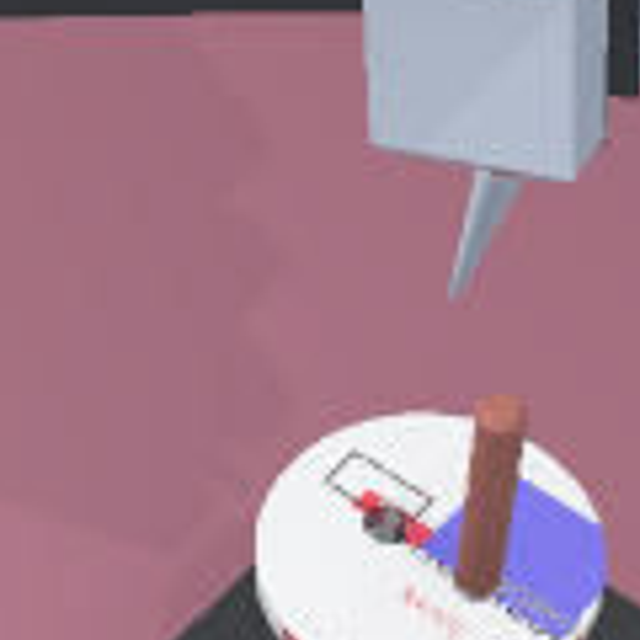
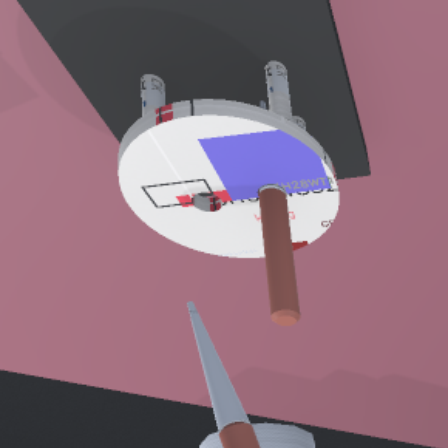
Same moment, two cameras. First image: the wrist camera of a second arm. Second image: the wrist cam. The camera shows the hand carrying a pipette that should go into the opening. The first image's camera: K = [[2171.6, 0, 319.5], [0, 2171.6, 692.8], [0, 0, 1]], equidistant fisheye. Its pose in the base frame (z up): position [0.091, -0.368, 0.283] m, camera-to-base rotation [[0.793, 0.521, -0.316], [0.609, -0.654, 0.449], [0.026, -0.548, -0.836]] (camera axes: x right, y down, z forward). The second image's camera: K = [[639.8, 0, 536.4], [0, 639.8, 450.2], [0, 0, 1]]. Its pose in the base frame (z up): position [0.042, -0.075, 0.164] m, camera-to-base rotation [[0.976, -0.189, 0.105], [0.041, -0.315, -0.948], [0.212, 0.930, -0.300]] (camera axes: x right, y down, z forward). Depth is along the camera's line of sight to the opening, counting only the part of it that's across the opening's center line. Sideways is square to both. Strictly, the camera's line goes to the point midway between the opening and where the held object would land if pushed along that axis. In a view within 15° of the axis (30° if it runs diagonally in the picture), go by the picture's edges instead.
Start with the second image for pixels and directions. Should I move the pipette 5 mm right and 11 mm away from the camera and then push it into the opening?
No. Swing the pipette's back end 13 degrees left, pivoting on its leading end. Then make that move, and guide it straight in.
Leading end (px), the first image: (453, 296)
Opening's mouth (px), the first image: (387, 524)
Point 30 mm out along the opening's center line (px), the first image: (399, 383)
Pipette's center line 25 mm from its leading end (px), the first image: (495, 186)
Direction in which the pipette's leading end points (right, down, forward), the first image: [-0.15, 0.38, 0.91]
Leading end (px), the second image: (190, 303)
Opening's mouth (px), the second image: (207, 202)
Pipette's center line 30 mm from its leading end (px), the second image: (234, 426)
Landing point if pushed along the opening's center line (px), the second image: (182, 167)
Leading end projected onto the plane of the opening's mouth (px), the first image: (434, 471)
